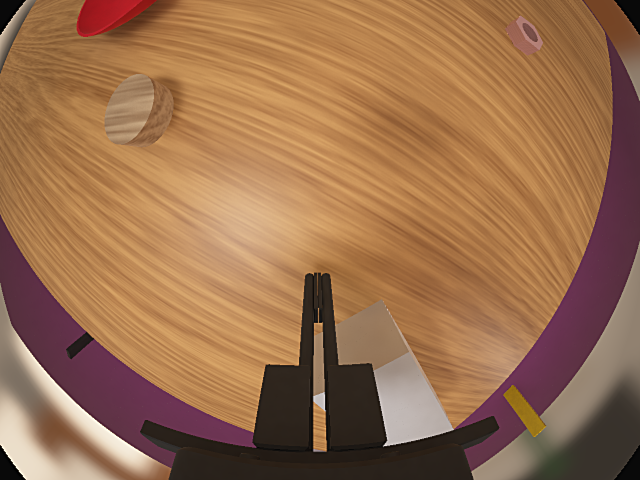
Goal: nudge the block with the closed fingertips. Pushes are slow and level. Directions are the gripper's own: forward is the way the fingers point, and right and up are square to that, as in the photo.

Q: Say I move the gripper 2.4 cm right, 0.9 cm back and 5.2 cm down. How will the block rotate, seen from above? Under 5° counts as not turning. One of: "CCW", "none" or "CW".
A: none
